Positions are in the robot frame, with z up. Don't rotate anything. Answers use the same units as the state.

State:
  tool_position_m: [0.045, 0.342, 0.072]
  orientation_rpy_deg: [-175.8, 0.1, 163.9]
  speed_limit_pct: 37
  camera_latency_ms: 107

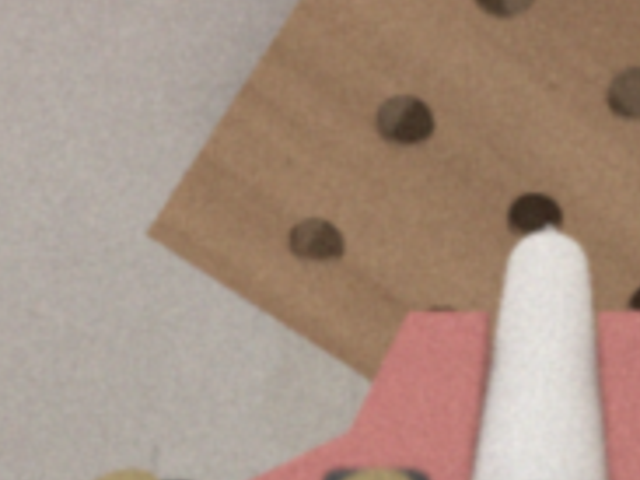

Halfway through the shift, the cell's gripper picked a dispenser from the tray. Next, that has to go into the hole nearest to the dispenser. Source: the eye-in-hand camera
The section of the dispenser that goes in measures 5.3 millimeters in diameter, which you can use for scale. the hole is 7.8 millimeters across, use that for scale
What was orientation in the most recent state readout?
[-175.8, 0.1, 163.9]
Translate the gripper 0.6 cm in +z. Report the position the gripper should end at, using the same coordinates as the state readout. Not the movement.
[0.045, 0.342, 0.078]
